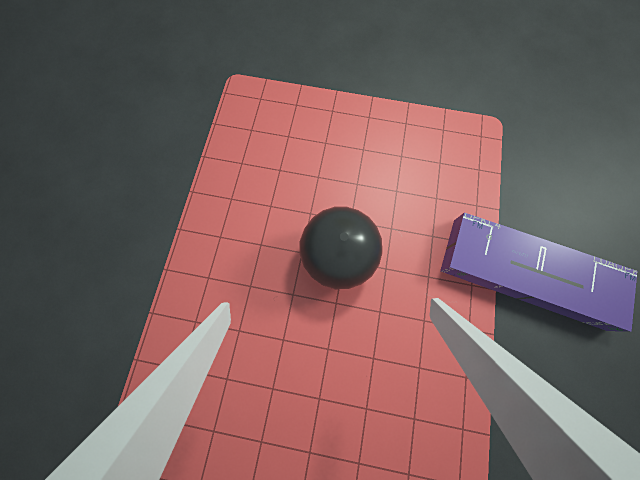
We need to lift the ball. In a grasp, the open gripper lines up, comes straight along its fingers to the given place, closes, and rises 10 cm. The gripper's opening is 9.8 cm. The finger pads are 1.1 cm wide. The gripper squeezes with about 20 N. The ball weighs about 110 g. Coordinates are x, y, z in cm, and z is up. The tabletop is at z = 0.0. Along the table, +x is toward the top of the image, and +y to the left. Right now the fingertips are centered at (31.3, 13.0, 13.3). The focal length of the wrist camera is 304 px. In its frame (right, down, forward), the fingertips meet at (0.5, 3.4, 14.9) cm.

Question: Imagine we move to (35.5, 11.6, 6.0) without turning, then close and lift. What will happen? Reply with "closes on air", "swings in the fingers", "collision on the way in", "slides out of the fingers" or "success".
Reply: slides out of the fingers

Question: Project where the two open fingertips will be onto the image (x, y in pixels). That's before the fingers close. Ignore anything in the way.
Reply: (279, 258) and (409, 255)

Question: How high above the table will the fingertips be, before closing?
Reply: 6.0 cm

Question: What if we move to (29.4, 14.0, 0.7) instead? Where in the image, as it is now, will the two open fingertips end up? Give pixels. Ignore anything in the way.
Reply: (257, 339) and (369, 336)

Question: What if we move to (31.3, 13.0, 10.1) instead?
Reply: (245, 313) and (410, 309)

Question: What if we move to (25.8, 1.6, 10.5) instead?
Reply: (453, 420) and (635, 416)

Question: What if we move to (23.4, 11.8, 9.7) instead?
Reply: (260, 467) and (443, 462)
